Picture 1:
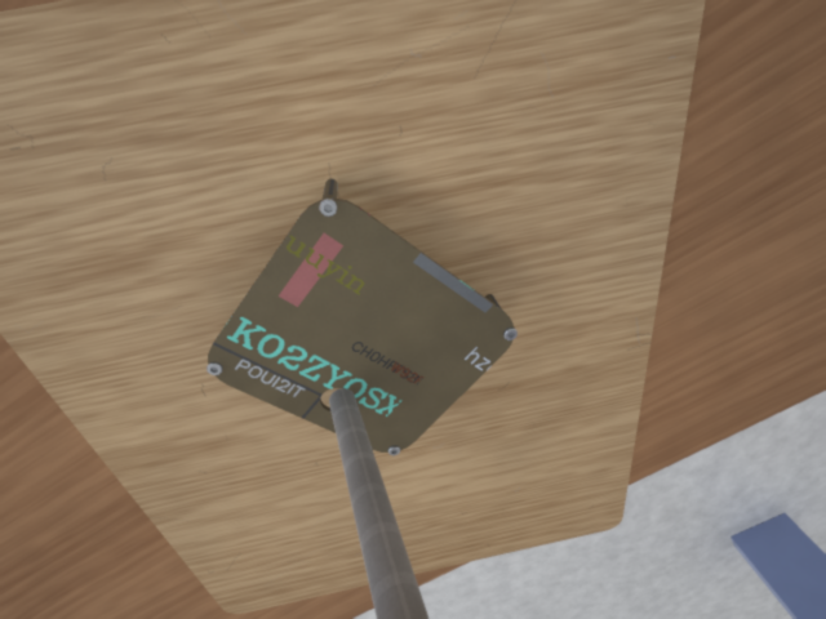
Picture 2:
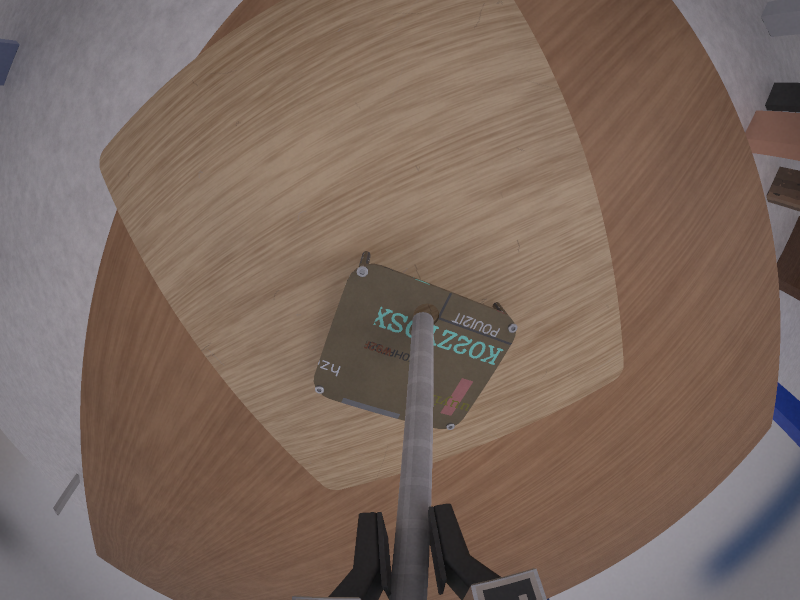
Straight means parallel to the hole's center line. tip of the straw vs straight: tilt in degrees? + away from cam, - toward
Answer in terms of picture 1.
+11.4°
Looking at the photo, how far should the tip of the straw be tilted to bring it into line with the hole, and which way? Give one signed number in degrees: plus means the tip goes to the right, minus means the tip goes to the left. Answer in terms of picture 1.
8.5°
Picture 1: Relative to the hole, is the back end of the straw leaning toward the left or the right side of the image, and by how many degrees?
Toward the right side, 8.5 degrees
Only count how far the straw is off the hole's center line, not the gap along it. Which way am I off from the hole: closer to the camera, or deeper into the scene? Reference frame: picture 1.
Closer to the camera.
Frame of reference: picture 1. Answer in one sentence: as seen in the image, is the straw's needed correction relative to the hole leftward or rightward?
Its needed correction is leftward.
